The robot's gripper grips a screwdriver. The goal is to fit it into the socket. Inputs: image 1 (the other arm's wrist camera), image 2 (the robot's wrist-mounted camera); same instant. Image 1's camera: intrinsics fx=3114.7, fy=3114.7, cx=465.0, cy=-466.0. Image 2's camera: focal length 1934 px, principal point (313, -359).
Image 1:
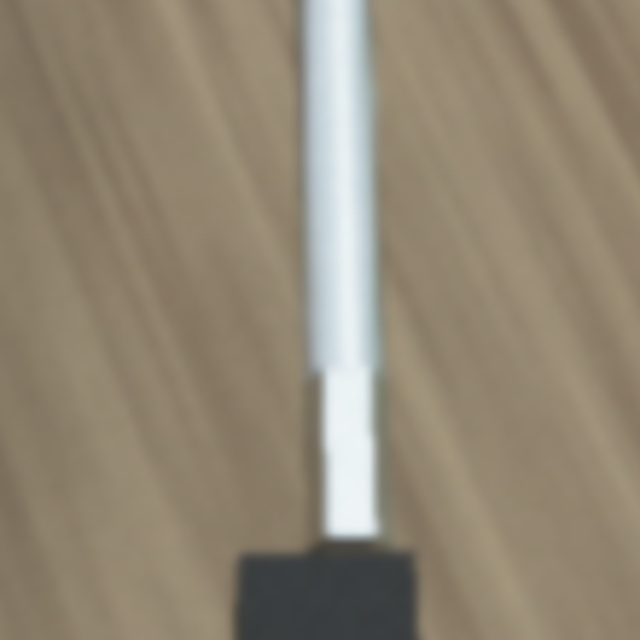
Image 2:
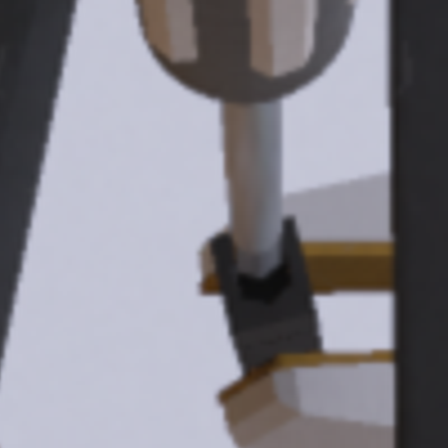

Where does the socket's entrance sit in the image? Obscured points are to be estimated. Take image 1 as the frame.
(323, 583)
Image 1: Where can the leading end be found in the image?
(350, 554)
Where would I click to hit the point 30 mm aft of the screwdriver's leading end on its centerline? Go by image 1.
(335, 68)
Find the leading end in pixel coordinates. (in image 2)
(256, 254)
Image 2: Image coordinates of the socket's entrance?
(262, 274)
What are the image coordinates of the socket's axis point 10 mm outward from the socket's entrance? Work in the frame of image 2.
(255, 247)
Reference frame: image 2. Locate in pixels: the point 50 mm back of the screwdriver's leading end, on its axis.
(249, 79)
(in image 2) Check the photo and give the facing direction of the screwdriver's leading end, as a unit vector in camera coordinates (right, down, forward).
[-0.01, 0.53, 0.85]
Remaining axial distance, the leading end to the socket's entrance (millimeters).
1.6 mm
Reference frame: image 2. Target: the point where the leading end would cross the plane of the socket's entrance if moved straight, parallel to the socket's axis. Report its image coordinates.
(257, 258)
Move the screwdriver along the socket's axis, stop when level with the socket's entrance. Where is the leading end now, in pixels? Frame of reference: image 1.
(351, 583)
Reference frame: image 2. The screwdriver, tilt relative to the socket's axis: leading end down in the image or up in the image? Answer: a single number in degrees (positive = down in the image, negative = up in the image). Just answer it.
1
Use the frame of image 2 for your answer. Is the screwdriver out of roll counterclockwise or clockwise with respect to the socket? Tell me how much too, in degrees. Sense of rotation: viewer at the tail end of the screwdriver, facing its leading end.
clockwise, 1°
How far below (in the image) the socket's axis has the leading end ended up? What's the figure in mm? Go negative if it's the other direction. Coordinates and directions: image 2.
-1.5
